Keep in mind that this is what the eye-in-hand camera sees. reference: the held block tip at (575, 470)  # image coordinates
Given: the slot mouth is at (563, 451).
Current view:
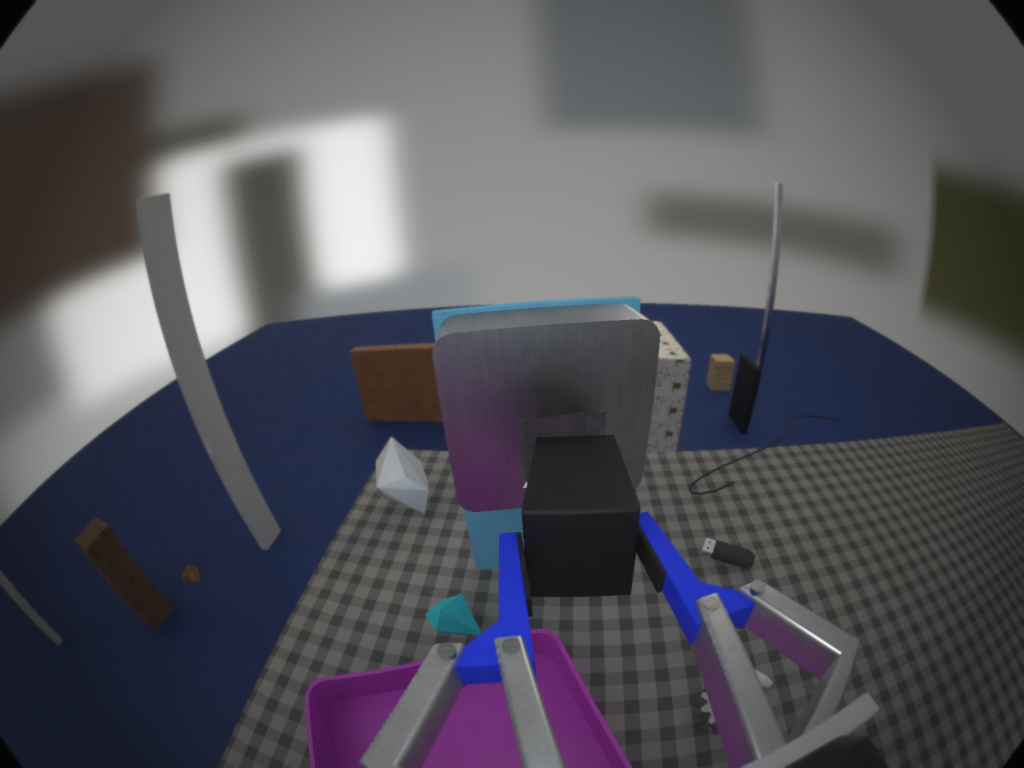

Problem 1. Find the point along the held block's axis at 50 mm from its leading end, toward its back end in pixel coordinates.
(579, 529)
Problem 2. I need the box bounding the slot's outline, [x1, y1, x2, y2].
[523, 413, 602, 484]
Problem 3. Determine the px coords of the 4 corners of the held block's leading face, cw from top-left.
(539, 438), (611, 436), (609, 500), (541, 502)
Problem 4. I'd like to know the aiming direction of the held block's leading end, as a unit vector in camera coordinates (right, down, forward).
[0.13, -0.22, 0.97]
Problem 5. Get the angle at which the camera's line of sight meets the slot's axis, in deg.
38 degrees
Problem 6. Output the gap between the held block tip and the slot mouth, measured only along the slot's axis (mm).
14 mm
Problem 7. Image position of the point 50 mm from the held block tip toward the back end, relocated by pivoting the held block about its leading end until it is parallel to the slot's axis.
(604, 553)
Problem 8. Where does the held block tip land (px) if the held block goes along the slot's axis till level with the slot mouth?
(569, 453)
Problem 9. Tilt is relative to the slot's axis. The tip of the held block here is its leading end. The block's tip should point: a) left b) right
a
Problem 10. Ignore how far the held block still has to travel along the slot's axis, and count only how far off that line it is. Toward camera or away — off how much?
3 mm away from the camera.
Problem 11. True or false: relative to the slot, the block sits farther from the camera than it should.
True
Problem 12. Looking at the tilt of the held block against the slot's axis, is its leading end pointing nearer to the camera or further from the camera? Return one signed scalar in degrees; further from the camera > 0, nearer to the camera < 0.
+17
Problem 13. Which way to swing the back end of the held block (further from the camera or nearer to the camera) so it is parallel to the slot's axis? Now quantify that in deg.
Further, 17 degrees
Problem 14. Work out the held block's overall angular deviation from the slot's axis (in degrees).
19 degrees
